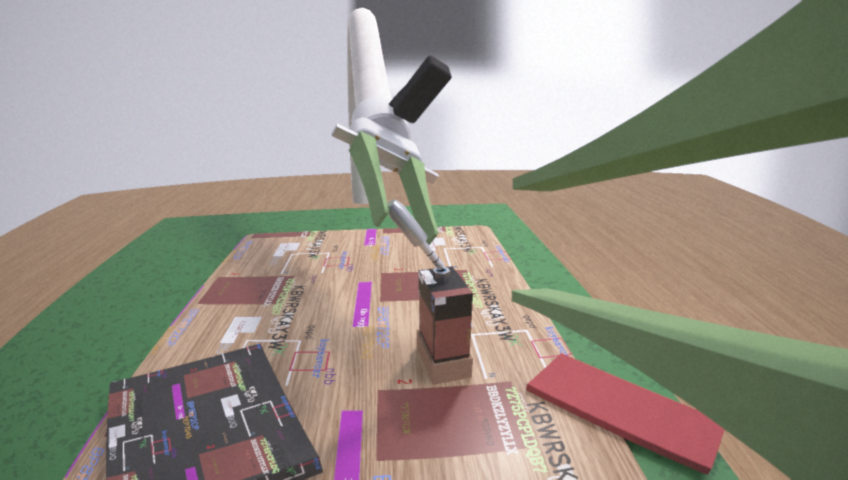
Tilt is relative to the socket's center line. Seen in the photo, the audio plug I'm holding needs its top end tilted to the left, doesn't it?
No
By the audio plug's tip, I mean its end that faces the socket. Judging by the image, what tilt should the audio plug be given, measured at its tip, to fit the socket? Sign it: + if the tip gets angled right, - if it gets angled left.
-33°
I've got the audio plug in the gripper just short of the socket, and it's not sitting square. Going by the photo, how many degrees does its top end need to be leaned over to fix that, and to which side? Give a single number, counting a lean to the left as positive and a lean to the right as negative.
-33°
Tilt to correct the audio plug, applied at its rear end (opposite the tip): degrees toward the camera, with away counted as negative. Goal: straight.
-13°
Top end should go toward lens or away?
away
